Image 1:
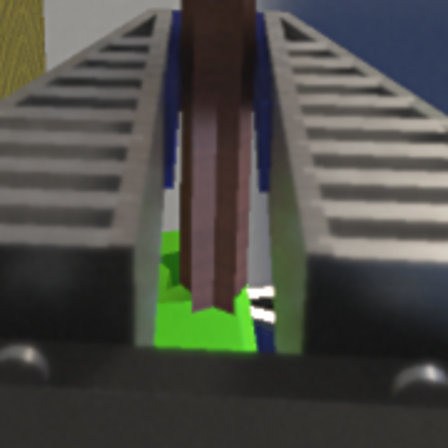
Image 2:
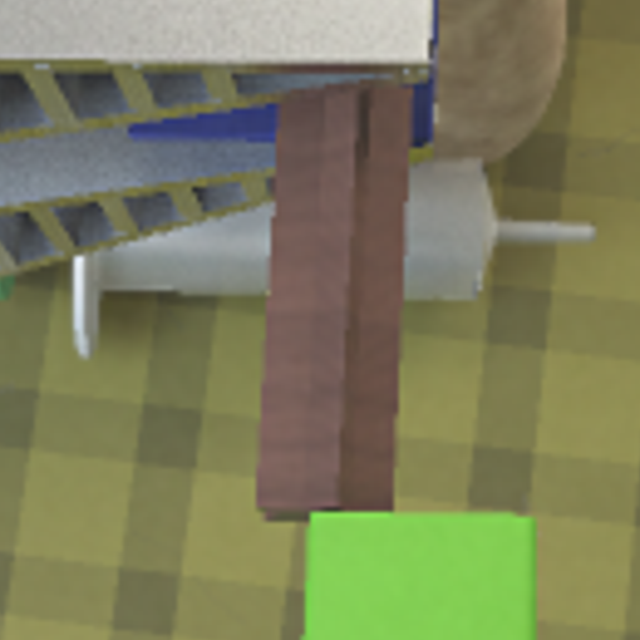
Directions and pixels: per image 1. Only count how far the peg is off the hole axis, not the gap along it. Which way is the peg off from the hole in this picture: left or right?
right

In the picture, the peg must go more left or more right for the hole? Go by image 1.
More left

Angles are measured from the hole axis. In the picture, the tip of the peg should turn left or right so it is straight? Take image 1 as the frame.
right

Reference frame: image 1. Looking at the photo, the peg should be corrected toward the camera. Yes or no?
No

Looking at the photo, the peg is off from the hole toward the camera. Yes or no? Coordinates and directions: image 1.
Yes
